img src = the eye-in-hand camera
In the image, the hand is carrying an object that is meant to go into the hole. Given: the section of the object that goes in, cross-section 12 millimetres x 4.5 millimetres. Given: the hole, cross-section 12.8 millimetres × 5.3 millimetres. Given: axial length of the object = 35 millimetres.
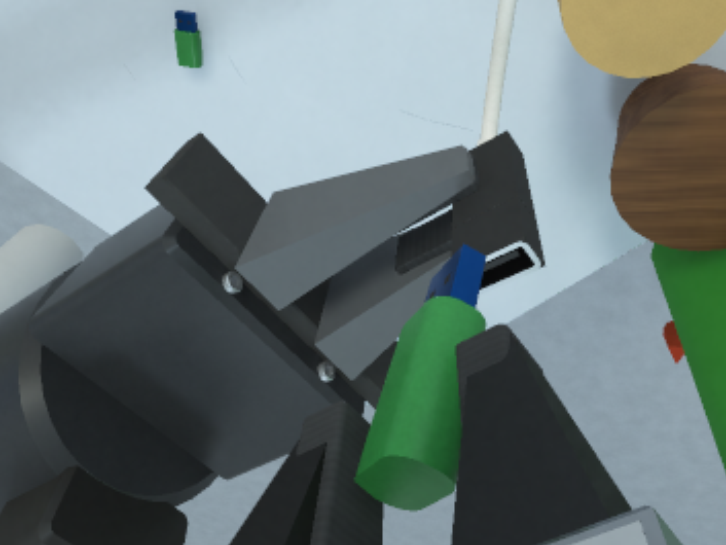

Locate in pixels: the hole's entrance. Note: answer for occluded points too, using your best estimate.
[497, 269]

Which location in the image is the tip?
[458, 267]

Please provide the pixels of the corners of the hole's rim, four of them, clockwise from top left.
[460, 273], [521, 245], [535, 265], [475, 292]

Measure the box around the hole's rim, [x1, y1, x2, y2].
[460, 245, 535, 292]

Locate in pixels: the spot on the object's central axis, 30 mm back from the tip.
[413, 440]

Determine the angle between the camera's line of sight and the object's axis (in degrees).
49.1°

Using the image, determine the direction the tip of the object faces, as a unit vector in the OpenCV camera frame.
[0.24, -0.59, 0.77]

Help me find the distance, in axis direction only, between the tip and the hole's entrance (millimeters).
5.0 mm

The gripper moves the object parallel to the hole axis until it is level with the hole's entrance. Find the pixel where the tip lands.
[458, 249]

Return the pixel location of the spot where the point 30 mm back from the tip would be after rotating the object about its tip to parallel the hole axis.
[456, 429]

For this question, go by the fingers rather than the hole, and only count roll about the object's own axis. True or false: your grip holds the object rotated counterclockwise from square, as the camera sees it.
True

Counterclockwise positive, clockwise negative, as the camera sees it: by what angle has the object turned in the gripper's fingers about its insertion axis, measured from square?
27.8°

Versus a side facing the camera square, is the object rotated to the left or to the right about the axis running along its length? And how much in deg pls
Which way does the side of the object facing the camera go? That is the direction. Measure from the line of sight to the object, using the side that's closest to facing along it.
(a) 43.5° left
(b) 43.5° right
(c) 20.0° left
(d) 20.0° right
d

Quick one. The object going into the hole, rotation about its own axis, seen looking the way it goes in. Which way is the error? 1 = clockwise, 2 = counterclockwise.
2

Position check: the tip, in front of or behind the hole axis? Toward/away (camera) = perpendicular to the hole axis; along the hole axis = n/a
In front

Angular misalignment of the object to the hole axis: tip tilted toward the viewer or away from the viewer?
Toward

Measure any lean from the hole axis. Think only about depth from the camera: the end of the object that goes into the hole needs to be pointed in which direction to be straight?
Away from the camera
